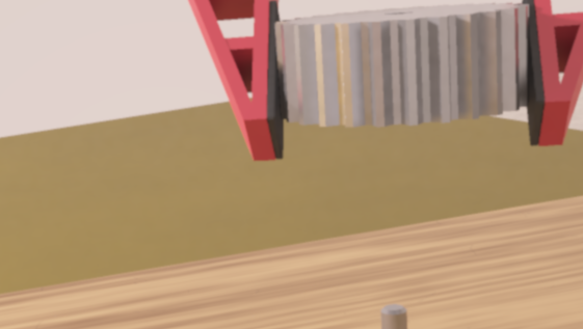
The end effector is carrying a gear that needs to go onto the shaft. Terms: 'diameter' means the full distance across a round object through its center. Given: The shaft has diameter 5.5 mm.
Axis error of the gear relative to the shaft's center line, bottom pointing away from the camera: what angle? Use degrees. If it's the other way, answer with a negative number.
-2.0
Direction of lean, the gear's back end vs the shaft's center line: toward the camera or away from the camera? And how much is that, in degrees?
2.0 degrees away
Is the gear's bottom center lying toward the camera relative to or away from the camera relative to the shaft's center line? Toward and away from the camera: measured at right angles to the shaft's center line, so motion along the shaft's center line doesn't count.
toward
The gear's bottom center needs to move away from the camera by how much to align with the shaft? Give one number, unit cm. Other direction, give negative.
0.2
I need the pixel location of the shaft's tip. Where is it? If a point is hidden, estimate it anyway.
(393, 307)
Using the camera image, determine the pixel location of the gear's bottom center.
(402, 108)
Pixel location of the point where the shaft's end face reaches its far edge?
(393, 304)
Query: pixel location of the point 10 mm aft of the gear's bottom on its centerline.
(400, 59)
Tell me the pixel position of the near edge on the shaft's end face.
(393, 310)
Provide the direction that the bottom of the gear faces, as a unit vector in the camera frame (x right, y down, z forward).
[0.08, 0.97, 0.22]
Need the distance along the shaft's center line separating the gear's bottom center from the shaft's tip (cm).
4.3
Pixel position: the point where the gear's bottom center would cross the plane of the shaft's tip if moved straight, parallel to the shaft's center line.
(410, 309)
